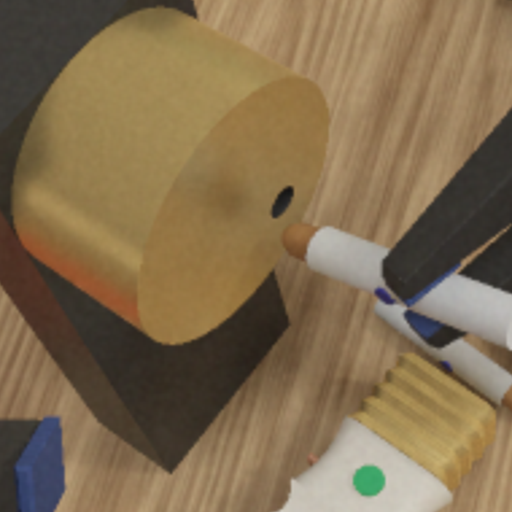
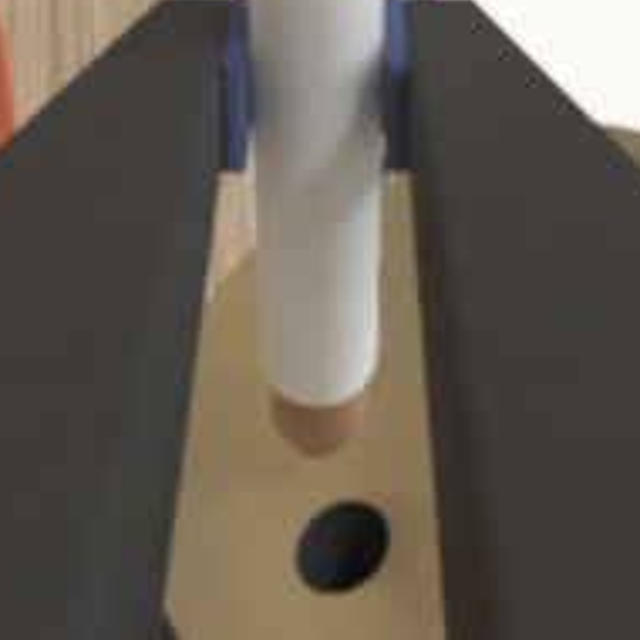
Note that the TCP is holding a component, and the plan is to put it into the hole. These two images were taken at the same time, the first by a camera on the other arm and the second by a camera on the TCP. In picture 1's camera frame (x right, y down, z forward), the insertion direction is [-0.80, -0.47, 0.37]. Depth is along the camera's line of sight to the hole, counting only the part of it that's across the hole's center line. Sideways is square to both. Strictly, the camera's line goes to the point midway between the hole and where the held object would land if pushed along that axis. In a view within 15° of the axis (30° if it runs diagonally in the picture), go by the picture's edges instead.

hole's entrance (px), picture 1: (282, 202)
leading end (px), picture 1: (288, 235)
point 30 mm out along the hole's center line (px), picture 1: (387, 264)
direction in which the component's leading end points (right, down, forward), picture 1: [-0.74, -0.27, 0.62]
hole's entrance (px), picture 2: (342, 546)
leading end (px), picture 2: (318, 432)
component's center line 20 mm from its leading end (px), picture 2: (317, 274)
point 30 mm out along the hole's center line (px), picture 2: (218, 317)
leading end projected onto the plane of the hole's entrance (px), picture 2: (343, 479)
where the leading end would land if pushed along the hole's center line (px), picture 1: (265, 222)
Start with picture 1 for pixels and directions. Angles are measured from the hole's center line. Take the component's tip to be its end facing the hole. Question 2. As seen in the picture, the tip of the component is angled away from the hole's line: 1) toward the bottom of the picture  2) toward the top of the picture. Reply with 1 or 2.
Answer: 1
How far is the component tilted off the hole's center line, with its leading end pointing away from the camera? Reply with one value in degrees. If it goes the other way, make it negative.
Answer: 17
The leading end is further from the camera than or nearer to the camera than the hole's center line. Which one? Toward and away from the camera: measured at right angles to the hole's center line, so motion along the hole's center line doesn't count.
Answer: nearer
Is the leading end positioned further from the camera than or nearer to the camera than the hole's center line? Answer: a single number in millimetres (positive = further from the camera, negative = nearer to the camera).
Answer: -2.5
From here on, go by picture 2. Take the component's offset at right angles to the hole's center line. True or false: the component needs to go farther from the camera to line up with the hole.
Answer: False
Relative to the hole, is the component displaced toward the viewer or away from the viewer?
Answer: Away from the viewer
